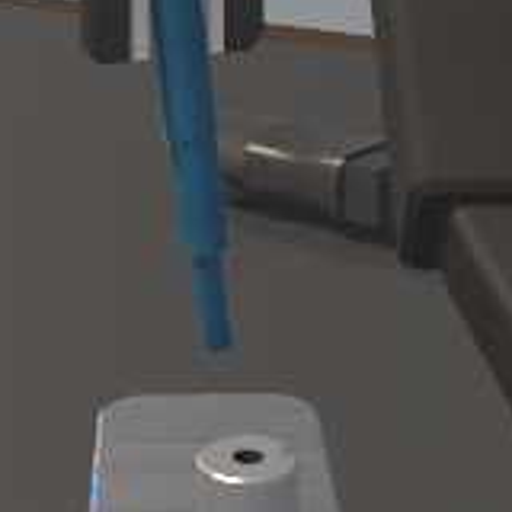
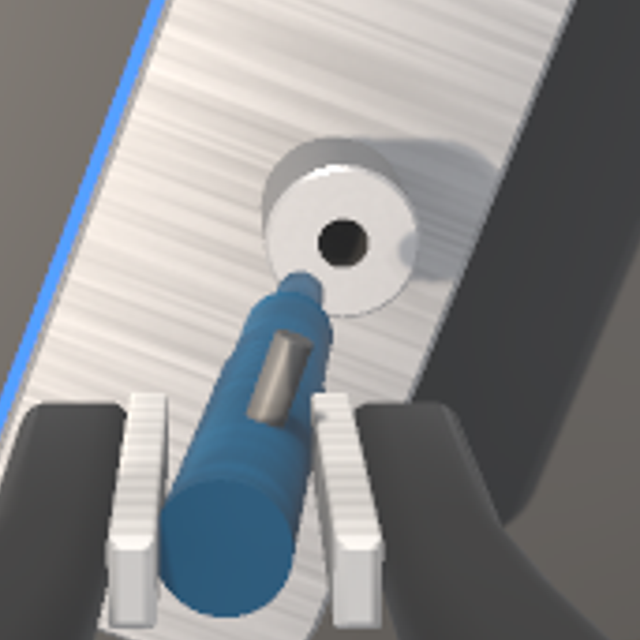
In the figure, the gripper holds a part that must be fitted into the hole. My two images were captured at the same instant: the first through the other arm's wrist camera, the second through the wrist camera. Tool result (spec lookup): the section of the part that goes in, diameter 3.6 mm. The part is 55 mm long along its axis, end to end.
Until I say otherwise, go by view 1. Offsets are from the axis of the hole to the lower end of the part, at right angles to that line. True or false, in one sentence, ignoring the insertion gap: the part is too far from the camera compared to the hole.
False, it is not too far from the camera.
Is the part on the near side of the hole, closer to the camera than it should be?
Yes
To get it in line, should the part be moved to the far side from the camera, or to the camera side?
To the far side from the camera, 1.9 mm.
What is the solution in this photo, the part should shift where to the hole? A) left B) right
B
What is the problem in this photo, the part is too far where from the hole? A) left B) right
A
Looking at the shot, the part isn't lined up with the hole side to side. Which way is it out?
Left
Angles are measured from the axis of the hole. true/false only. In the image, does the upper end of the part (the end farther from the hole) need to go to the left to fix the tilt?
false
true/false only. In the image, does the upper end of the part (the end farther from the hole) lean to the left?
true
